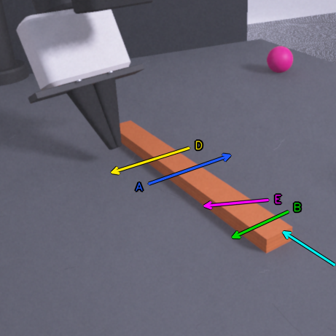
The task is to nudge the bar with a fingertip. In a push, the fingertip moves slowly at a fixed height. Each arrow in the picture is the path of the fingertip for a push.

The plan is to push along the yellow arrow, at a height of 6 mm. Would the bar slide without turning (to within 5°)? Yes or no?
No
